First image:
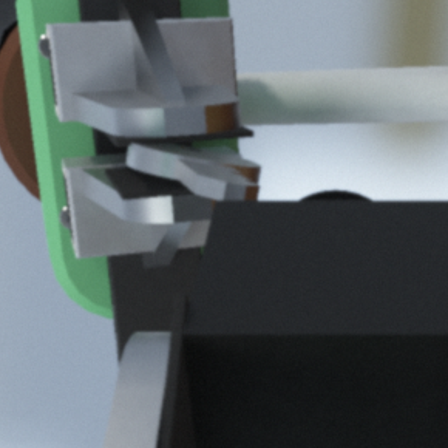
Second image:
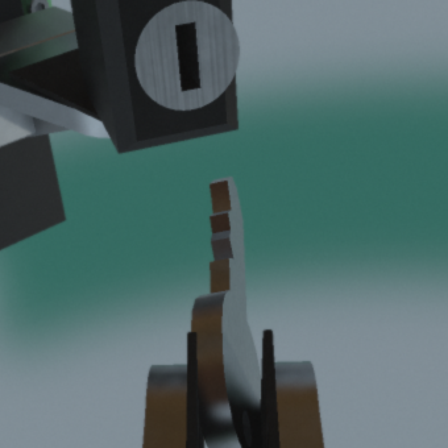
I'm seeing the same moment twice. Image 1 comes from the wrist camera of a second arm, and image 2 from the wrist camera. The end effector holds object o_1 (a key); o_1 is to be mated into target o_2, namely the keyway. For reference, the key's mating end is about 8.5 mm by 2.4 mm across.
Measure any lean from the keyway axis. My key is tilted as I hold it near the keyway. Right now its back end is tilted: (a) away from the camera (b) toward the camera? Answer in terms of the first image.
a
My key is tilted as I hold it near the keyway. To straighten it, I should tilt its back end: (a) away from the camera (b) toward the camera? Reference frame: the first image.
b
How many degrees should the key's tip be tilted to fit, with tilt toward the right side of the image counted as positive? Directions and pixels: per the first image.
-15°
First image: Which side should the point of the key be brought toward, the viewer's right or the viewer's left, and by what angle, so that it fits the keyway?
The viewer's left, 15°
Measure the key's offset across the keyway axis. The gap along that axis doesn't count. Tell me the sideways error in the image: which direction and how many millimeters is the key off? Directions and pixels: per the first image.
Left, 12.6 mm
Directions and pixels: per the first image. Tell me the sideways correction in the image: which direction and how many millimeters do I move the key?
Right, 12.6 mm
